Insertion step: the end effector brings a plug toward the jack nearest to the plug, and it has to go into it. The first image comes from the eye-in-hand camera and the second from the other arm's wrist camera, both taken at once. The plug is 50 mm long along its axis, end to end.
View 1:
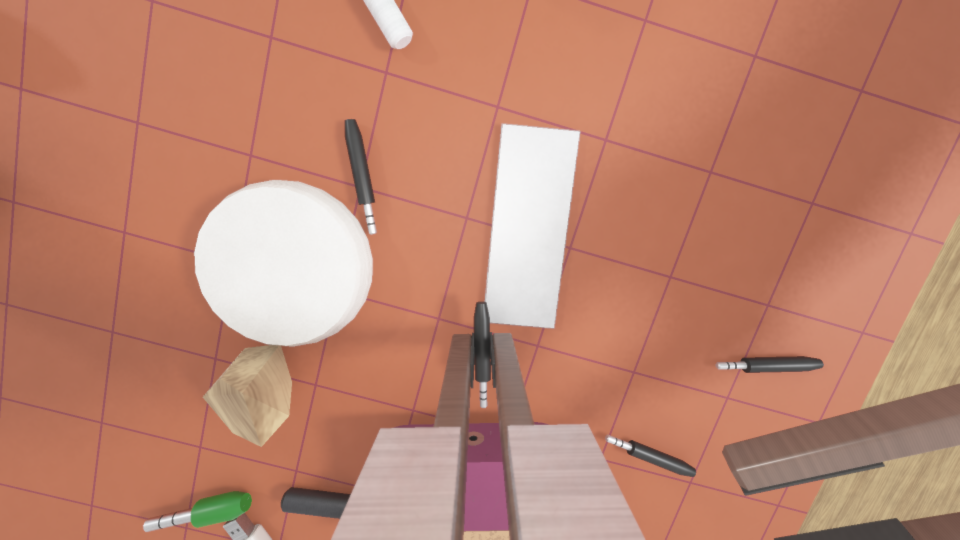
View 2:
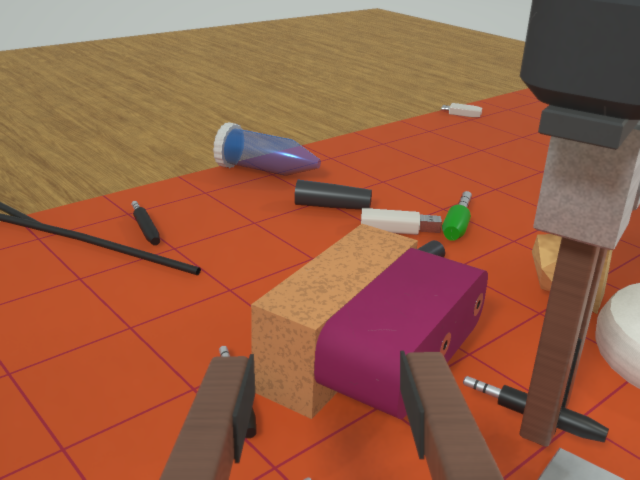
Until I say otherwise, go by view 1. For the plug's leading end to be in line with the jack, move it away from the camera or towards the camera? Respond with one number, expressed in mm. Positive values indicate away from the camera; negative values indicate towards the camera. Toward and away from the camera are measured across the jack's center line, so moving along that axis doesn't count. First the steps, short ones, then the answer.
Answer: View 1: tip at [483, 406], jack at [473, 438]
View 2: tip at [464, 380], jack at [445, 345]
Let g be the gap along the axis, d the offset away from view 1's camera, and s the offset to the right in view 1
s ≈ 5.1 mm
In view 1 it looks 13.3 mm out along the axis: 0.82 g + 0.57 d - 0.01 s = 13.3
In view 2 it looks 9.5 mm across the axis (down is positive): 0.8 d + 0.61 s = 9.5
Solving: g = 10.7 mm, d = 8.0 mm
So: -8.0
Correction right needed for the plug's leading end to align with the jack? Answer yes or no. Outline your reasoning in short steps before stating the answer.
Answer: Tip at [483, 406], jack at [473, 438]
Gap along the axis ≈ 10.7 mm
Pushed straight in, it lands at [484, 427]
Its miss has a component of 11.0 px right
Scale that way ≈ 2.16 px/mm
Offset = 11.0 / 2.16 = 5.1 mm
So: No
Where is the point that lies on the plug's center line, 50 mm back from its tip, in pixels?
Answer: [481, 303]
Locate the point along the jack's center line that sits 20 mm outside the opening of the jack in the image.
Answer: [472, 397]
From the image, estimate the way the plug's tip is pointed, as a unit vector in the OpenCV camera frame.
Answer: [0.02, 0.98, 0.17]
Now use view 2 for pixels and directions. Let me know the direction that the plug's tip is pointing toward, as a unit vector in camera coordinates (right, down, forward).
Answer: [-0.85, -0.27, 0.46]
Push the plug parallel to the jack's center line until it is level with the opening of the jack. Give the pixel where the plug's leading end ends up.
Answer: [437, 369]
